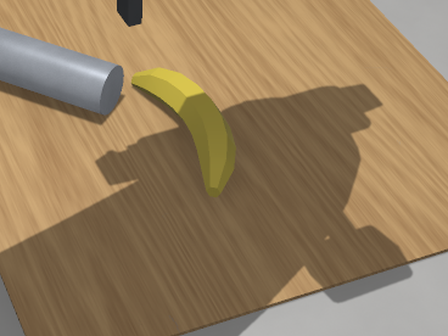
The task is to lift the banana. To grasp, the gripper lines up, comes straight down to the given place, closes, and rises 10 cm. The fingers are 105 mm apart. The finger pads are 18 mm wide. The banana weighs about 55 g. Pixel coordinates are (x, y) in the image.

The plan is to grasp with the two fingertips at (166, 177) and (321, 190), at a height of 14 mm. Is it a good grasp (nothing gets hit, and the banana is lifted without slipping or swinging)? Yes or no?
No
